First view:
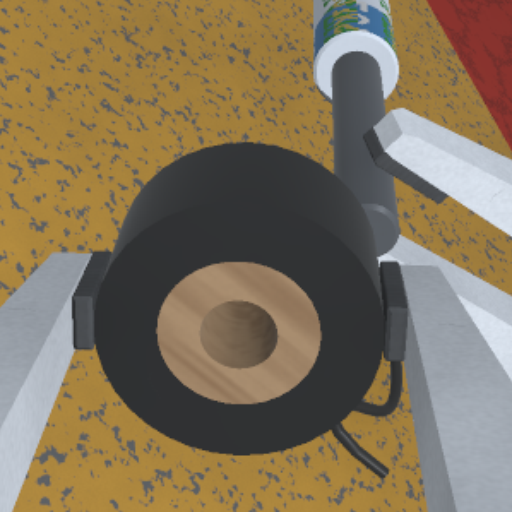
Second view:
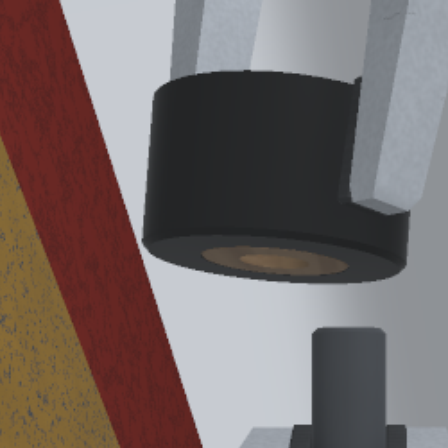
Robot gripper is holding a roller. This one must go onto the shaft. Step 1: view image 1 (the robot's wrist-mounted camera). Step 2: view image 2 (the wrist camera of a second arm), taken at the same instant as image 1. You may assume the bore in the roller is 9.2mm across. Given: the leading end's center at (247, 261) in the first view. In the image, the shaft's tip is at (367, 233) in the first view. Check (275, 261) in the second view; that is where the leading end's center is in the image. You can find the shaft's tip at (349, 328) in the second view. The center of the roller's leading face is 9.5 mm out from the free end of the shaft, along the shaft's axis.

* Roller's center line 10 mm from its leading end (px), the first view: (243, 297)
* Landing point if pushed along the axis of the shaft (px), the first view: (251, 225)

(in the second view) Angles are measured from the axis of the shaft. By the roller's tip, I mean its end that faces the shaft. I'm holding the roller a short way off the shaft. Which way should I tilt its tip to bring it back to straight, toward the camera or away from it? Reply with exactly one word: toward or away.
away

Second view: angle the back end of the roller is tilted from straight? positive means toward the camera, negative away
-3.3°

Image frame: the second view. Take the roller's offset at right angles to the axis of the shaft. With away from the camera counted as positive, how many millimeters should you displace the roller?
-13.4 mm

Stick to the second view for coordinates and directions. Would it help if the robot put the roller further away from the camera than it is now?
No

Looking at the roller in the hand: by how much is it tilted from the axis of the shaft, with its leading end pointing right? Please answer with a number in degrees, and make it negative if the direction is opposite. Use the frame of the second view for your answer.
-4.1

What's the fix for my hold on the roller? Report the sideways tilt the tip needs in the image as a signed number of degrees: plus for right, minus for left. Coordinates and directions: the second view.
4.1°
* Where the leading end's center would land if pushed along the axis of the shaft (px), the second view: (275, 335)

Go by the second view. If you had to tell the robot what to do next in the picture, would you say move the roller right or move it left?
I'd say move it right.

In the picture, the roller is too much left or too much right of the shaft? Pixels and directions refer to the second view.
Too much left
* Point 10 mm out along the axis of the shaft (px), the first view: (370, 272)
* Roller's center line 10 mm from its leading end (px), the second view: (280, 185)
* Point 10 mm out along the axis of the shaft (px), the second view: (348, 244)

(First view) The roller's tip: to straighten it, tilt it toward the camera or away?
Toward, by 5.3°.

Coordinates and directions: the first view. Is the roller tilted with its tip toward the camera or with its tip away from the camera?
It's tilted 5.3° with its tip away from the camera.
